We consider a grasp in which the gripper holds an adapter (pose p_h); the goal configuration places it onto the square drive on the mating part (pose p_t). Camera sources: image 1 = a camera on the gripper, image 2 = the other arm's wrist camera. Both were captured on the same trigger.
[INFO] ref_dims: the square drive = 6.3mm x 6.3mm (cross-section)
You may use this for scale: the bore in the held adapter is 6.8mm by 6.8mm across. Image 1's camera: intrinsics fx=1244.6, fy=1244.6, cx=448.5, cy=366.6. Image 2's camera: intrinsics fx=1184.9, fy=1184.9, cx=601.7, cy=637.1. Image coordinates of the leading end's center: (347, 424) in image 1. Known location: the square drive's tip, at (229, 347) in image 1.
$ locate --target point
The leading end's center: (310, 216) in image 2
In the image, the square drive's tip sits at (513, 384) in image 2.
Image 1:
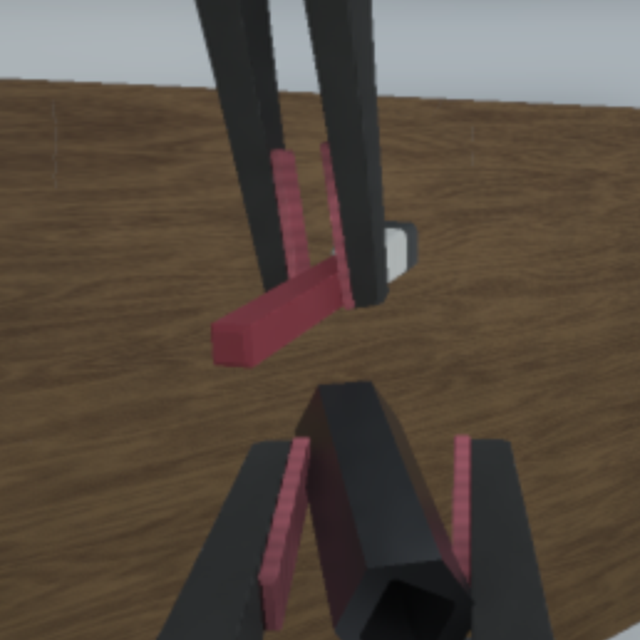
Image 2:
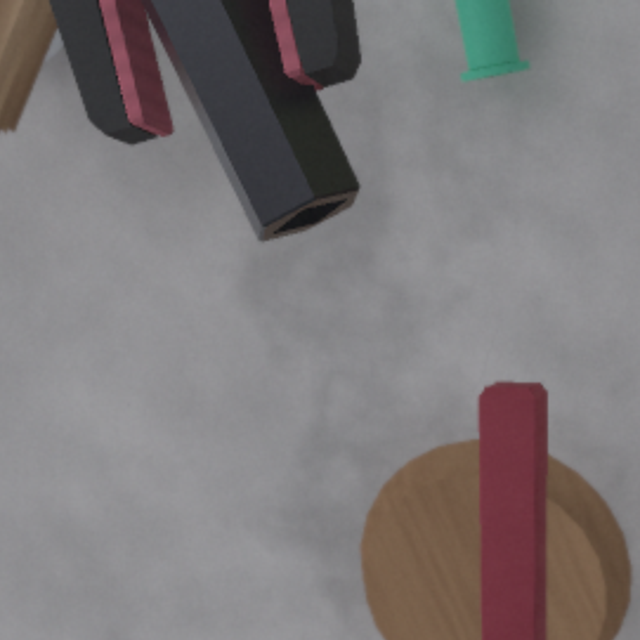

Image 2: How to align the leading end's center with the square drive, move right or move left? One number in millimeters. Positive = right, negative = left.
21.1
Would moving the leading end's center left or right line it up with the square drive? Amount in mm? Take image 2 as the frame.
Right, 21.1 mm
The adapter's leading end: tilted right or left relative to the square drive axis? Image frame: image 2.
Right
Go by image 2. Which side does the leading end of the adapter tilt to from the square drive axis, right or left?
Right
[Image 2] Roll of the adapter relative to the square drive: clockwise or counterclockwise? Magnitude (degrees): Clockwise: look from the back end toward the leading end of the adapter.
Clockwise, 29 degrees
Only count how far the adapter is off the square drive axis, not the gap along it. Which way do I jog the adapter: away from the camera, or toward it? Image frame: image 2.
toward
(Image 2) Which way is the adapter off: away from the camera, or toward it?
away
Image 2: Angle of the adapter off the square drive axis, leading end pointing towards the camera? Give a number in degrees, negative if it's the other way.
11
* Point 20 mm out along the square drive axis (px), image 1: (161, 389)
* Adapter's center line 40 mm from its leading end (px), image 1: (393, 575)
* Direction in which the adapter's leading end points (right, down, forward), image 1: [-0.19, -0.32, 0.93]
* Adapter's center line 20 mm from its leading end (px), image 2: (222, 33)
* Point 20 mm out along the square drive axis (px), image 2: (513, 184)
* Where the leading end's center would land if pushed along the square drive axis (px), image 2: (319, 371)
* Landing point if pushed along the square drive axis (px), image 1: (388, 385)
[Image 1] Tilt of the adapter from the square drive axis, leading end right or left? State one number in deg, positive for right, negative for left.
-26
